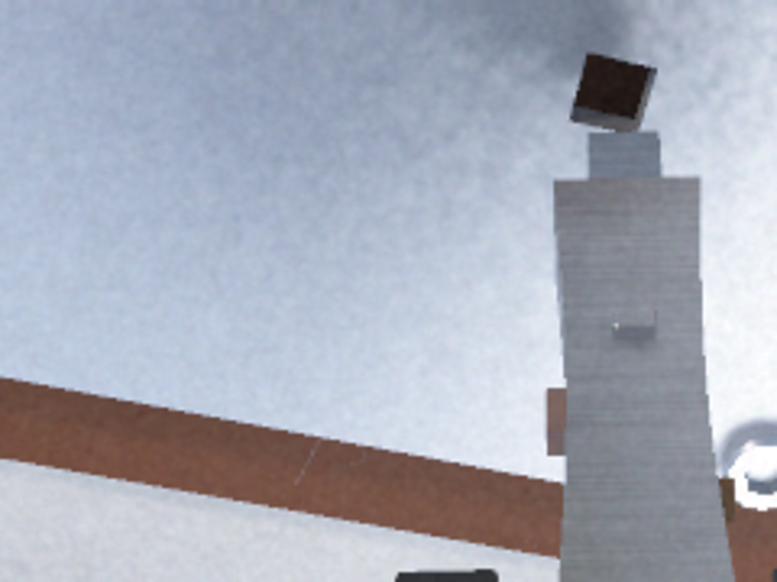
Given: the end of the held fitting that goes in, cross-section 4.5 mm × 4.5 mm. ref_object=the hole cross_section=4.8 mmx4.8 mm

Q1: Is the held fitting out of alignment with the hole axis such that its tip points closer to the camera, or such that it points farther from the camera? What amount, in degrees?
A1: 8.2° closer
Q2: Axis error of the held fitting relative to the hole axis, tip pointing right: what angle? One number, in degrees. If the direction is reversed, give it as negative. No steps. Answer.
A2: 2.8
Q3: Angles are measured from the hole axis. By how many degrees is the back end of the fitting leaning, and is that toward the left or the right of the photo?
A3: 2.8°, toward the left.
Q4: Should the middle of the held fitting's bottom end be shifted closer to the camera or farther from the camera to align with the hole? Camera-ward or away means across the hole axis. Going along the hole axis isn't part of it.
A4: Closer
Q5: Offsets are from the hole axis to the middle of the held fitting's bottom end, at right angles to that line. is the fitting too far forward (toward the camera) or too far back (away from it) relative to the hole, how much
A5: too far back, 1.1 mm
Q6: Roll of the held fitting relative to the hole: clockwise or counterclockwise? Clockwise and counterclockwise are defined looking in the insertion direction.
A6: Counterclockwise
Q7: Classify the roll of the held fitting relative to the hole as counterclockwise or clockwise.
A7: Counterclockwise
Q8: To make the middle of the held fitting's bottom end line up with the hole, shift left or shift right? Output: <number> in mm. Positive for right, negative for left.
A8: -0.1
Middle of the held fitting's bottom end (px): (623, 161)
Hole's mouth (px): (612, 95)
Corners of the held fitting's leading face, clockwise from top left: (587, 131), (658, 129), (657, 190), (588, 191)
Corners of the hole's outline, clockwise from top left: (587, 51), (658, 68), (637, 136), (568, 120)
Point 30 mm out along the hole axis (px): (643, 339)
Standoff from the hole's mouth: 7.2 mm
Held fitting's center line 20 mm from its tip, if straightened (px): (644, 328)
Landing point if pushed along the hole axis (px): (616, 110)
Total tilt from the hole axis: 8.7°
